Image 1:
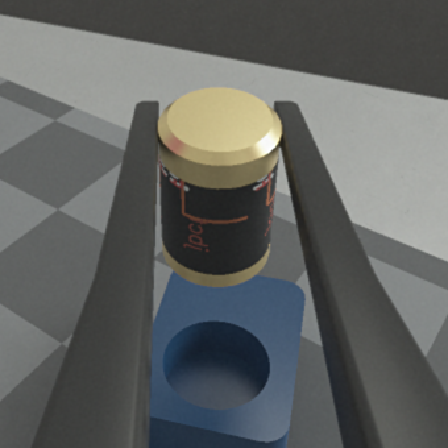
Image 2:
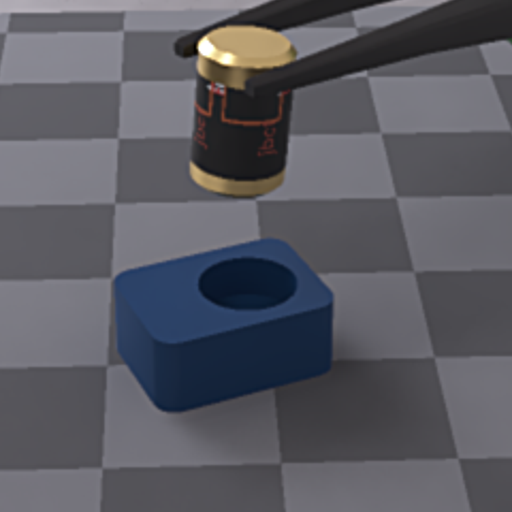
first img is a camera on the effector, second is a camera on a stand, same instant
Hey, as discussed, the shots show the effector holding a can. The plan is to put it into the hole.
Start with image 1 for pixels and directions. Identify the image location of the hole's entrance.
(216, 362)

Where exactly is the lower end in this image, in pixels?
(215, 250)

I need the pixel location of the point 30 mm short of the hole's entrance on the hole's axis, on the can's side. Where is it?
(220, 282)

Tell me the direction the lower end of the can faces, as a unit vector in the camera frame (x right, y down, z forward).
[0.01, 0.79, 0.61]

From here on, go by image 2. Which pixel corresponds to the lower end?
(236, 180)

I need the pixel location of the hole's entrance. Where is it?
(247, 283)

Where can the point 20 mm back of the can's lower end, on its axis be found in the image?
(242, 114)

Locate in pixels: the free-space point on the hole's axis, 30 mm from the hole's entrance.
(247, 193)

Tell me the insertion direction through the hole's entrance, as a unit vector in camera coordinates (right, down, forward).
[0.00, 0.88, 0.47]

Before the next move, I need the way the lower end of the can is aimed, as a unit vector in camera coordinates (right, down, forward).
[-0.08, 0.90, 0.42]

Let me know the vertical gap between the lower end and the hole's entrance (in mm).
36.3

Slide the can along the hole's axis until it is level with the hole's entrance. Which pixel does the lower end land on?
(237, 290)

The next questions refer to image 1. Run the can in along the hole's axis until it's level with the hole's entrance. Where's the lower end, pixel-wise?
(211, 347)

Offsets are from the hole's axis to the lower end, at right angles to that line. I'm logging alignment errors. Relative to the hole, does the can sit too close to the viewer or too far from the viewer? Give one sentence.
It sits too far from the viewer.

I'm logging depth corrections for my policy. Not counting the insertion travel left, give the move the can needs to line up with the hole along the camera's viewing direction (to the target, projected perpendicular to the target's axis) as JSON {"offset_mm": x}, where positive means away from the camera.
{"offset_mm": -4.7}

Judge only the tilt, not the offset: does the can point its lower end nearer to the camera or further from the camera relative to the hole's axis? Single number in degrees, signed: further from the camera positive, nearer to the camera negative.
+5
